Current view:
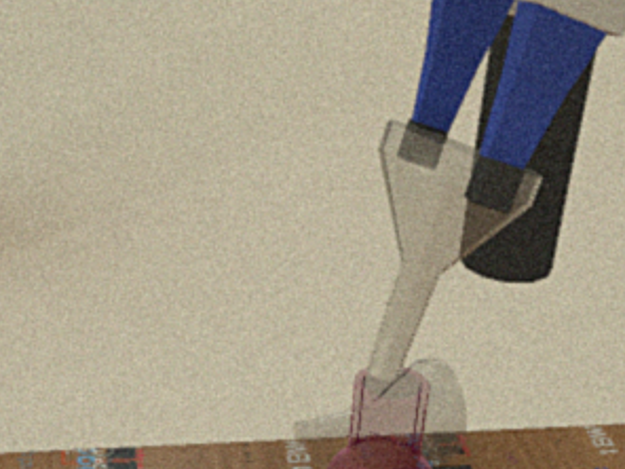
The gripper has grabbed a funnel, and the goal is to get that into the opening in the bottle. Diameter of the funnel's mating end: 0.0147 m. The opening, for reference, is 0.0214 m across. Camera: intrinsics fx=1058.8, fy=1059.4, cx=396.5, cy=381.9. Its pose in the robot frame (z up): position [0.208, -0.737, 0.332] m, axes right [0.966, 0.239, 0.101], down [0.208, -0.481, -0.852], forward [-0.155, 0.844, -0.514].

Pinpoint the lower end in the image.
[381, 374]
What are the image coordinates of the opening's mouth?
[392, 383]
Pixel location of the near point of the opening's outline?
[390, 399]
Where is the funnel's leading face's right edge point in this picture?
[396, 379]
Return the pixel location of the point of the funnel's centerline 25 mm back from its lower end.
[405, 310]
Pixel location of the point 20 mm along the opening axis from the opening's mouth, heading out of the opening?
[397, 334]
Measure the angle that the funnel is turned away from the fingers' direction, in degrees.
0.0
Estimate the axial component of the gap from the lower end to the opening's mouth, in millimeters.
3.8
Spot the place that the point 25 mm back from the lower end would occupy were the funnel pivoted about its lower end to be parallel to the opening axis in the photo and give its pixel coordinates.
[388, 312]
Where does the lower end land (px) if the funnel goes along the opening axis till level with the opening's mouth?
[380, 383]
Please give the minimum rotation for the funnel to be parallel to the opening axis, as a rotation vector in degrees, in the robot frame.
[16, -11, 0]
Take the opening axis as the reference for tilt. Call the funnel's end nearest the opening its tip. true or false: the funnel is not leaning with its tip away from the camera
true
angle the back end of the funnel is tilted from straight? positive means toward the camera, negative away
-14.4°
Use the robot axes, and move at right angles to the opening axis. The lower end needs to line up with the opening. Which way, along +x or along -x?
+x
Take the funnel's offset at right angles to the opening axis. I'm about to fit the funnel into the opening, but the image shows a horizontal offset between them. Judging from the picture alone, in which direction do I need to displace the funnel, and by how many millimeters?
Right, 4.2 mm.
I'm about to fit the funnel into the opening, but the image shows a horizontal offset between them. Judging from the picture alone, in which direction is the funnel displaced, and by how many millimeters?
Left, 4.2 mm.
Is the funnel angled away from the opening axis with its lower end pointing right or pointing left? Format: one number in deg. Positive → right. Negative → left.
-13.4
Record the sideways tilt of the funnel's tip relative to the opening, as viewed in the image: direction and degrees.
Left, 13.4°
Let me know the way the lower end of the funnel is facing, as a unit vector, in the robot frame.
[-0.18, -0.28, -0.94]
